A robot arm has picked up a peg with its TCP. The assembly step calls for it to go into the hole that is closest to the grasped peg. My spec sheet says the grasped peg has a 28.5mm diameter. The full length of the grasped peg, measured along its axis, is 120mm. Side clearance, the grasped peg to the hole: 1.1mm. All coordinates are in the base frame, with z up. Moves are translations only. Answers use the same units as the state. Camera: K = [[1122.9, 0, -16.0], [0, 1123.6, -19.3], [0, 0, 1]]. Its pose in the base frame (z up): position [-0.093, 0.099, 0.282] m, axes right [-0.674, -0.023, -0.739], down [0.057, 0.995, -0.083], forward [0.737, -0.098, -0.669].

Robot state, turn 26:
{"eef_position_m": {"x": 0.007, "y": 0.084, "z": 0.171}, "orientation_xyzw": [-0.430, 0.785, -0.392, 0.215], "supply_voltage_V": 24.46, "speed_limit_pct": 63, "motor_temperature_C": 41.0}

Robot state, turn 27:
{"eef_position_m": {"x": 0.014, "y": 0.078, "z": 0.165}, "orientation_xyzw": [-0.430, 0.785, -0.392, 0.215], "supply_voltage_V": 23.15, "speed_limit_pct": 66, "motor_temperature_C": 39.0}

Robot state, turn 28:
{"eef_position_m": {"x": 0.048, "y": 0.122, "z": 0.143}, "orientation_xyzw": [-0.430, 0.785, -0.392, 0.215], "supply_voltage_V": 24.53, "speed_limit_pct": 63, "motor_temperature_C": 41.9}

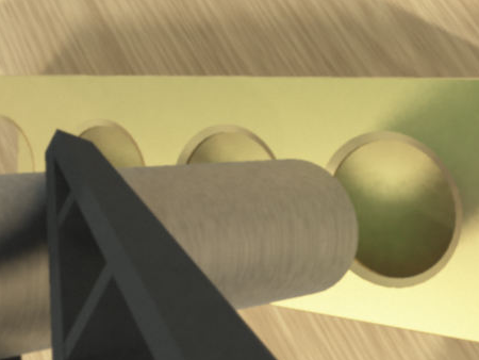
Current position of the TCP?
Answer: {"x": 0.048, "y": 0.122, "z": 0.143}
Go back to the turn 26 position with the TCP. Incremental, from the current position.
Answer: {"x": -0.041, "y": -0.038, "z": 0.028}
